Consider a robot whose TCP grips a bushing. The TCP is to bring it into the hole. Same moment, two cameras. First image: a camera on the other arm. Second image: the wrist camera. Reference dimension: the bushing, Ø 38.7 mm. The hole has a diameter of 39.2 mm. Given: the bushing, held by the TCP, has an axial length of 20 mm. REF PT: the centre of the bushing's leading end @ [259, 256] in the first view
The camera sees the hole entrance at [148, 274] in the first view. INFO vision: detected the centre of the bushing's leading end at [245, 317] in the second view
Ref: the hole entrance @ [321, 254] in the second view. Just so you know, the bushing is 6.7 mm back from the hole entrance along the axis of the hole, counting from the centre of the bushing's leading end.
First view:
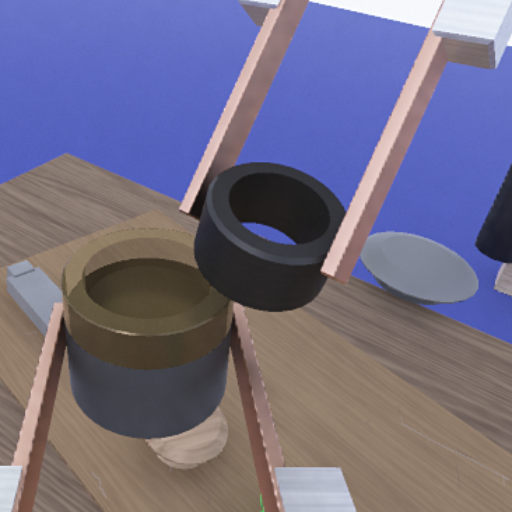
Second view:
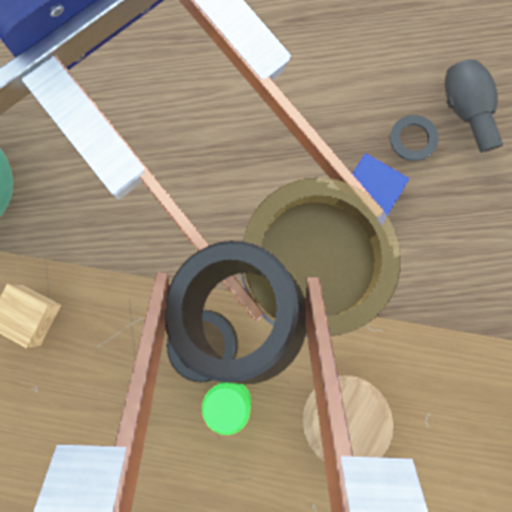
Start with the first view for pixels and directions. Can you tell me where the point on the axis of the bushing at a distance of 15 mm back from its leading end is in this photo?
[273, 220]

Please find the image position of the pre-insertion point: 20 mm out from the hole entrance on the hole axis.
[148, 217]

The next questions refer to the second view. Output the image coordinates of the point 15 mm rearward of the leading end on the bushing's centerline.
[232, 310]

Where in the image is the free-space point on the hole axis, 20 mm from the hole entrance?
[330, 245]

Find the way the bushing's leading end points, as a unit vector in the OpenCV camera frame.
[0.27, 0.36, 0.89]

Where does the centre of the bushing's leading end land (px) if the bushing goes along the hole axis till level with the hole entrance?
[244, 318]

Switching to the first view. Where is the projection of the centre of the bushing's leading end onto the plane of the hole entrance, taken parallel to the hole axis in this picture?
[257, 275]

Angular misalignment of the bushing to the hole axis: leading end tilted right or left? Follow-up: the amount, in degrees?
8.7 degrees left

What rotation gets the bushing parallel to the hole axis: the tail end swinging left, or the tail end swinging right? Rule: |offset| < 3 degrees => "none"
Left

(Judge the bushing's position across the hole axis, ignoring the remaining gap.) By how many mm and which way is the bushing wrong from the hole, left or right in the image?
32.0 mm right

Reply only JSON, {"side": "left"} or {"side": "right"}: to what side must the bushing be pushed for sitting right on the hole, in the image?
{"side": "left"}

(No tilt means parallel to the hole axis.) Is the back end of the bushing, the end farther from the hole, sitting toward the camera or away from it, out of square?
Toward the camera

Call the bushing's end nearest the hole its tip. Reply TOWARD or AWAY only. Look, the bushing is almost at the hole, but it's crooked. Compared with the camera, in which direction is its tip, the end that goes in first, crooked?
AWAY

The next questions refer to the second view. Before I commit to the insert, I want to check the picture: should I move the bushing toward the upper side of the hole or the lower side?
Move it toward the upper side in the picture.

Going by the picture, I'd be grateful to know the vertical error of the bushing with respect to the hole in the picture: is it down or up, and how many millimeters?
Down, 20.2 mm
